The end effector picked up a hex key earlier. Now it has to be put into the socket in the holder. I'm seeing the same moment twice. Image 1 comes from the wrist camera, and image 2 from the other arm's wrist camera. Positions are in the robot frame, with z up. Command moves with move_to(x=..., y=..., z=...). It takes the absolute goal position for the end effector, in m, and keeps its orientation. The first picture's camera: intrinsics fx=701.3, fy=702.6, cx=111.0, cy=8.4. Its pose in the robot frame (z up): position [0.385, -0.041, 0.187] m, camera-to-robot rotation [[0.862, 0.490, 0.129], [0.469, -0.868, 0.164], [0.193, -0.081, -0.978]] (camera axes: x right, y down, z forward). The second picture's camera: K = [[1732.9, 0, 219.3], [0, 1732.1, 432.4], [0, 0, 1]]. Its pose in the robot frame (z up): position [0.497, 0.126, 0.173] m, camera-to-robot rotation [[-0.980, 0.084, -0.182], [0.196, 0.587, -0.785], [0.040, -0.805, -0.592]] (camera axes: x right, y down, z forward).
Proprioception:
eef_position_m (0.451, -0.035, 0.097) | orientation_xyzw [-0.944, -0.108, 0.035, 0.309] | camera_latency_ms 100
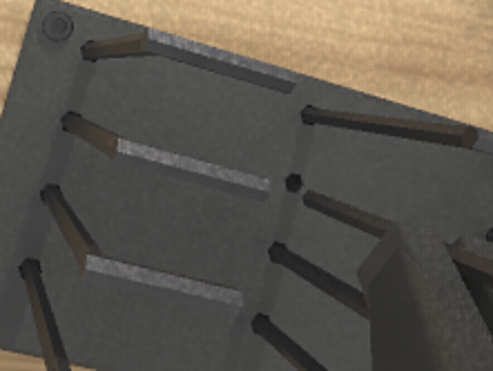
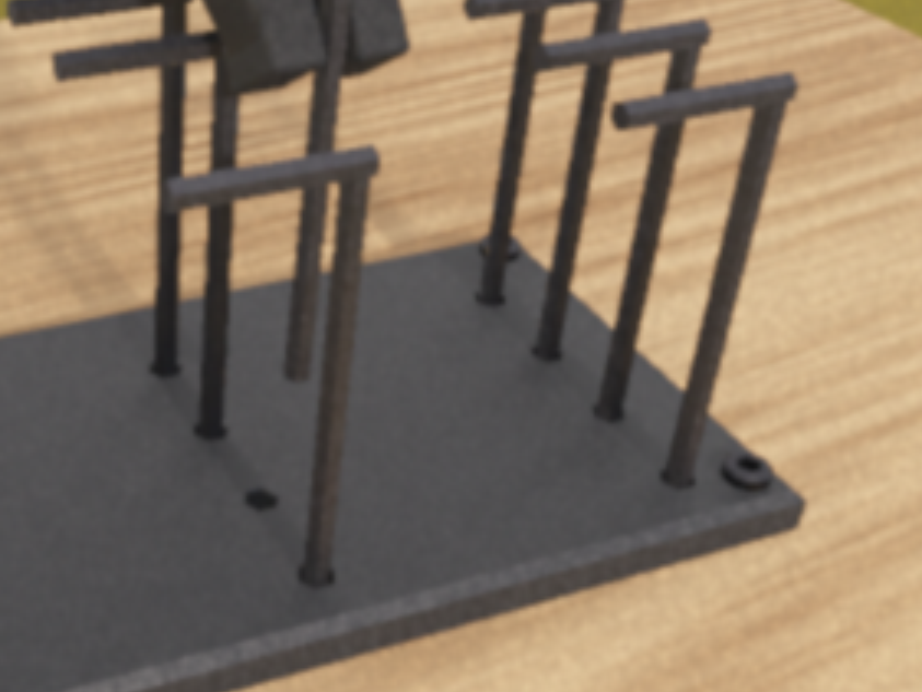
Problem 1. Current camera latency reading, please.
100 ms
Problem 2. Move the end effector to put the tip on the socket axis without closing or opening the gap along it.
move_to(x=0.455, y=-0.033, z=0.097)
